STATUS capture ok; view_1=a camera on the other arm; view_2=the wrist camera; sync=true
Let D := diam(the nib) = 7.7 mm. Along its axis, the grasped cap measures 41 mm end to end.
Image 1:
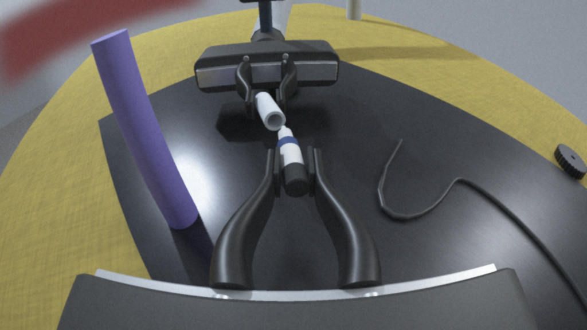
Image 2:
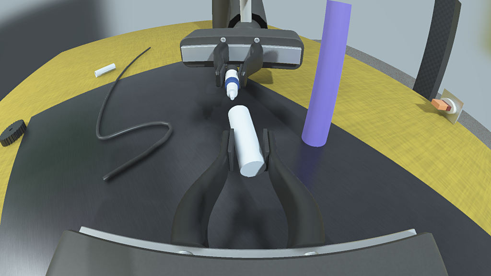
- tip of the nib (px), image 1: [283, 127]
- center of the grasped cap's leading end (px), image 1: [275, 121]
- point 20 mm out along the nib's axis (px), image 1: [279, 110]
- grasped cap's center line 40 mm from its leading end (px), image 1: [262, 100]
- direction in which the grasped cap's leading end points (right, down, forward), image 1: [0.28, 0.52, -0.81]
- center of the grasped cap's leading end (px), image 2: [238, 113]
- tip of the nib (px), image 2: [232, 98]
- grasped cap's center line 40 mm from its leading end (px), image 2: [252, 167]
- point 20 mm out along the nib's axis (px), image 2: [232, 116]
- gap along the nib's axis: 13.0 mm
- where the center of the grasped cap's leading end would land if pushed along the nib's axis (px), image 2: [237, 102]
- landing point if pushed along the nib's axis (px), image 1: [277, 132]
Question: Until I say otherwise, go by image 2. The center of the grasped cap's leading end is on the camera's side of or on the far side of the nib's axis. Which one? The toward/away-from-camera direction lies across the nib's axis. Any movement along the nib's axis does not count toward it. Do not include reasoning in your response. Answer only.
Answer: far side
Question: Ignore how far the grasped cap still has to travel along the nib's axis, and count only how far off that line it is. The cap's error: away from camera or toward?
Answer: Away from the camera.
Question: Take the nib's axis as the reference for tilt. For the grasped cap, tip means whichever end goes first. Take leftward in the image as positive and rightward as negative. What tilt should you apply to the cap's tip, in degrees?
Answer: -8°
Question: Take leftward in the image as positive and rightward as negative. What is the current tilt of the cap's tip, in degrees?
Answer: 8°
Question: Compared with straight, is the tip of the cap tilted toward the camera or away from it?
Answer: The tip is tilted 6° toward the camera.
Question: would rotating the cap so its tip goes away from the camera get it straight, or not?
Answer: yes
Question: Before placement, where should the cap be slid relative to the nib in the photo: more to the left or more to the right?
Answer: It should be slid more to the left.
